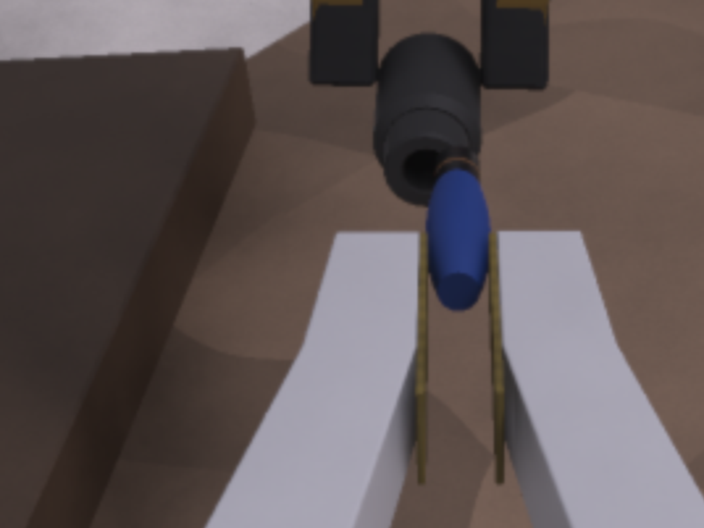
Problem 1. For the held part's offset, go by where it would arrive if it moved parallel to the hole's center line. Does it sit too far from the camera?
No.
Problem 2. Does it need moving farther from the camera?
Yes.
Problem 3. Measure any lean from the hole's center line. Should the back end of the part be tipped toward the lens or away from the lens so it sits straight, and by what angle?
Away from the lens, 3°
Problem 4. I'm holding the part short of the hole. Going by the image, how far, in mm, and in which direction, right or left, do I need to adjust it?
3.5 mm, left
